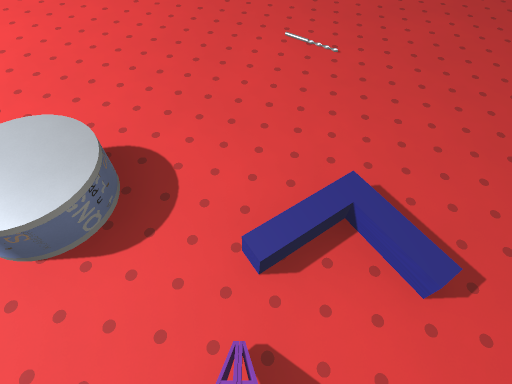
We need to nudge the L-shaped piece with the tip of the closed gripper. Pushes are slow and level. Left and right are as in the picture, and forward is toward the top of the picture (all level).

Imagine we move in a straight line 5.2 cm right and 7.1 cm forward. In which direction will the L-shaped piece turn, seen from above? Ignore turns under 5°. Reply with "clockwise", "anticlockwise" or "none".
clockwise
